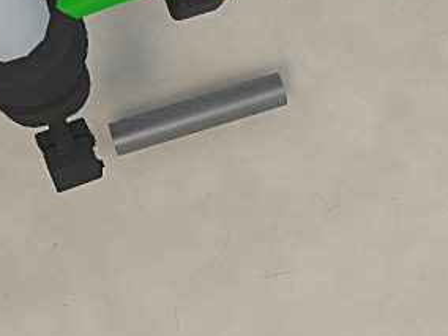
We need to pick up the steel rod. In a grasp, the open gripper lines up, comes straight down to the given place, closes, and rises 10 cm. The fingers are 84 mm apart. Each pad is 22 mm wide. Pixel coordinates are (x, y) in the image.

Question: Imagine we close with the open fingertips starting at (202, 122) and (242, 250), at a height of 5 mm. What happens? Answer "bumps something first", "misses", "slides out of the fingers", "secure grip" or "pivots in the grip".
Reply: bumps something first
